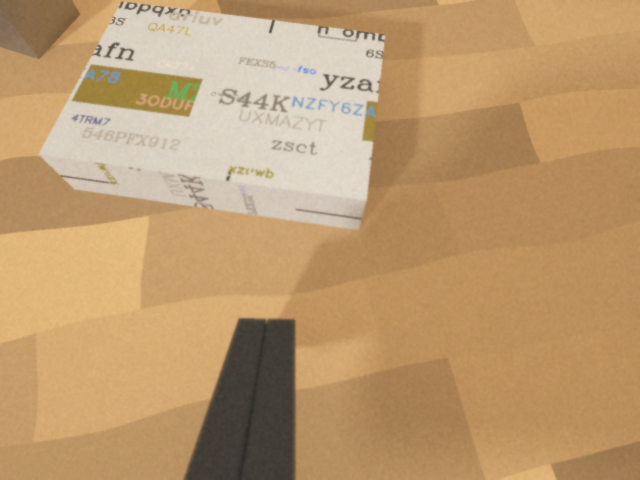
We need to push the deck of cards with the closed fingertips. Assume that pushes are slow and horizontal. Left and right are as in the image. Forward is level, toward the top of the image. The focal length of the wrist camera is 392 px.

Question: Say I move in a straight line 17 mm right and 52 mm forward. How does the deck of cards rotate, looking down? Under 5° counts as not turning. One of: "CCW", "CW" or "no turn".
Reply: CCW
